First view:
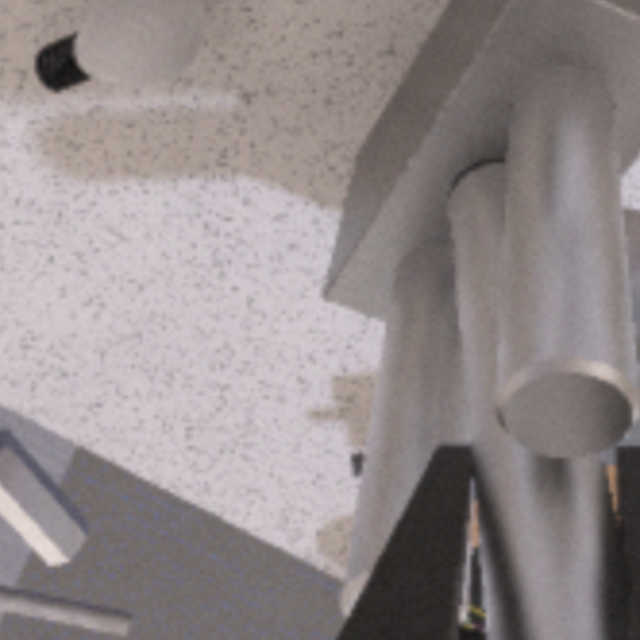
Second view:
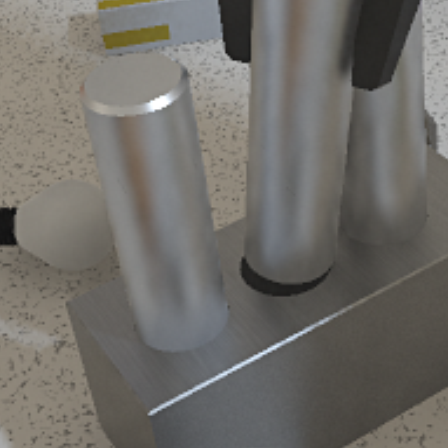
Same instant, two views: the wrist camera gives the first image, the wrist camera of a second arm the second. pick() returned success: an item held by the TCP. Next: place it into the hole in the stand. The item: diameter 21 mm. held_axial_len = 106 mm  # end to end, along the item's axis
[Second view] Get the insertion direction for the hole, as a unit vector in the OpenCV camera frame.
[0.10, 0.78, 0.61]

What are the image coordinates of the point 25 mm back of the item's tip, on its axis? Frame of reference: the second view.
(295, 174)

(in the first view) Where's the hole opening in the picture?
(499, 197)

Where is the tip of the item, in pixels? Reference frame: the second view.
(289, 253)

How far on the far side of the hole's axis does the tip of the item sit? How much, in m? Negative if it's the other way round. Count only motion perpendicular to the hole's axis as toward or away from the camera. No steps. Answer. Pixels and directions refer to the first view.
-0.0020

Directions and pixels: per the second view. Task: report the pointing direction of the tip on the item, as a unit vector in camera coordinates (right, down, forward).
[-0.03, 0.73, 0.68]

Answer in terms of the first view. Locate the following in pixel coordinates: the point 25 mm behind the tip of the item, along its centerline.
(514, 299)

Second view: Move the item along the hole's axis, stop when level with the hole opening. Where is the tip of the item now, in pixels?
(289, 258)

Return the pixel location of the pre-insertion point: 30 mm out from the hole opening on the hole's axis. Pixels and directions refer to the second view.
(273, 161)

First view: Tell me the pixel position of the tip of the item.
(498, 196)

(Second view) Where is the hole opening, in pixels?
(285, 264)

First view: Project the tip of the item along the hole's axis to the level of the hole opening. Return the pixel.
(498, 190)

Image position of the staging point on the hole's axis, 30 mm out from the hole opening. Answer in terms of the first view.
(491, 324)

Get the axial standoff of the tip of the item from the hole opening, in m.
0.0016

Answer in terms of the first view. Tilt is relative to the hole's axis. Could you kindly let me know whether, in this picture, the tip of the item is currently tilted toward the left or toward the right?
The tip is tilted toward the left.

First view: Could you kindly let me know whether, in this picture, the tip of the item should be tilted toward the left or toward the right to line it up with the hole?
The tip should be tilted toward the right.

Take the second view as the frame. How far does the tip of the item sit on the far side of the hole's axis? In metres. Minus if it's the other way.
0.0017

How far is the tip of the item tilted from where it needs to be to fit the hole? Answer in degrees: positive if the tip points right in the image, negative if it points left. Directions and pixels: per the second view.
-7°
